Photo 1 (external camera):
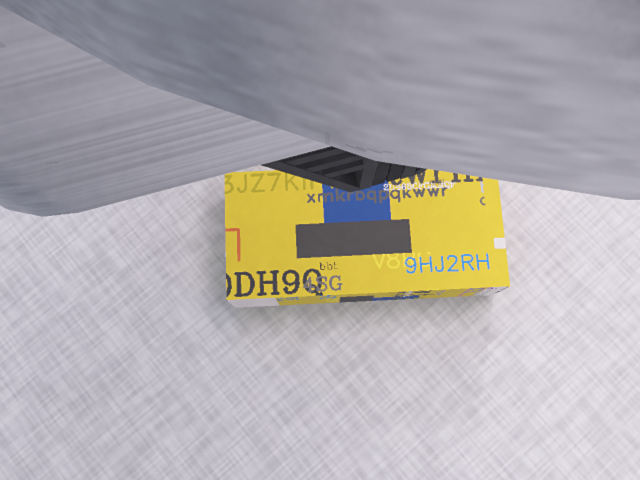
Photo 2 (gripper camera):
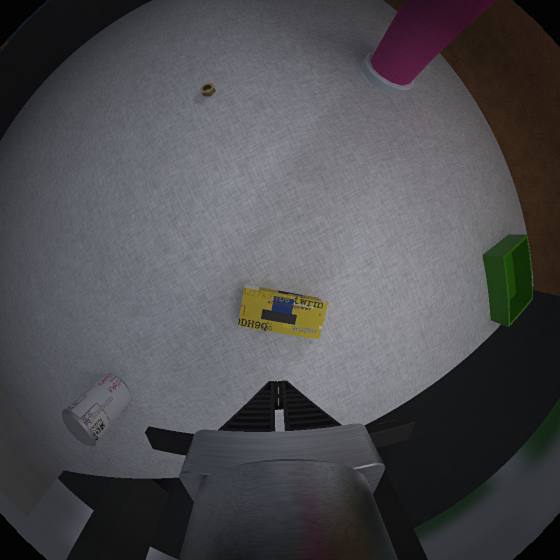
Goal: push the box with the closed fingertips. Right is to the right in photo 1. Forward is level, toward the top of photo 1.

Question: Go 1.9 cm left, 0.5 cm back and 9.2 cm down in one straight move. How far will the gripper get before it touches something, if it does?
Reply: All the way
